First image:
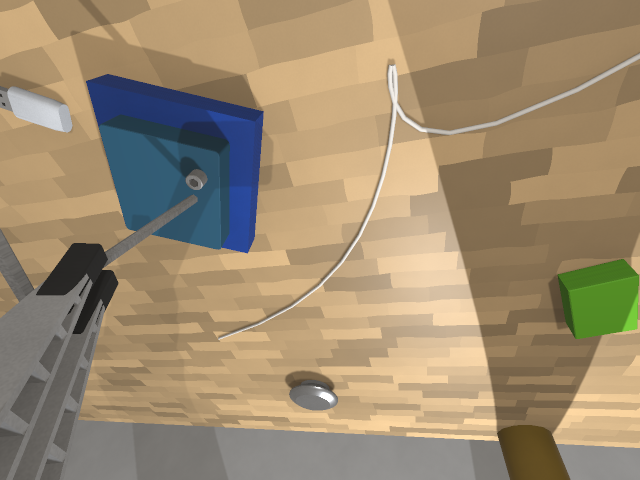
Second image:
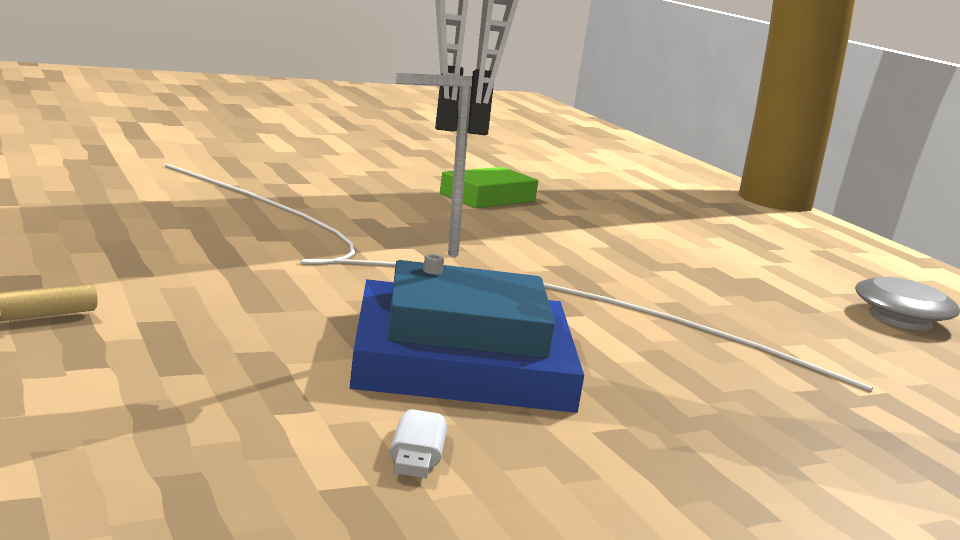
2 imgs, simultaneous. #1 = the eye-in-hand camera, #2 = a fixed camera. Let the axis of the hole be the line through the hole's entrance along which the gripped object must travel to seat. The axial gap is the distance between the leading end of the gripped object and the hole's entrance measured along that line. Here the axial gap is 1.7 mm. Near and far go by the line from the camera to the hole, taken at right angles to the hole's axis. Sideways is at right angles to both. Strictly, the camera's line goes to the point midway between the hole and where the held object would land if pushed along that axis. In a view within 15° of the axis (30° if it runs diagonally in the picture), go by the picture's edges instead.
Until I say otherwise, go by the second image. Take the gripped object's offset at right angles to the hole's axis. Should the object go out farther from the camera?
No

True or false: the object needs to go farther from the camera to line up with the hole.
False

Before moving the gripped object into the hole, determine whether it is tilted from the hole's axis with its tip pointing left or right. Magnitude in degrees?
right, 3°

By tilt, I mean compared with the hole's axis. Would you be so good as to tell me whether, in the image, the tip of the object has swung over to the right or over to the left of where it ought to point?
It has swung 3° over to the right.

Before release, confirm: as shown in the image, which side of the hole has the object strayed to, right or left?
Right

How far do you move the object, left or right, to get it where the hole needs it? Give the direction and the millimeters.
8.5 mm left

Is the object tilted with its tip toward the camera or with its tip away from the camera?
It's tilted 11° with its tip away from the camera.
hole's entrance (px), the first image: (193, 183)
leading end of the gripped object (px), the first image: (194, 198)
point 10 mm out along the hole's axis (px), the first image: (184, 192)
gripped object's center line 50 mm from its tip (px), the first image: (120, 248)
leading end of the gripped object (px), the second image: (453, 255)
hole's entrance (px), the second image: (434, 256)
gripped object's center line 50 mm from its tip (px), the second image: (460, 156)
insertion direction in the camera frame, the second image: [-0.13, 0.94, 0.31]
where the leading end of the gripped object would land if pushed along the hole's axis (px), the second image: (452, 258)
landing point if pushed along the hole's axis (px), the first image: (195, 196)

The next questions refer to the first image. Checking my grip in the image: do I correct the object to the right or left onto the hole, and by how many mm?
Left, 5.2 mm
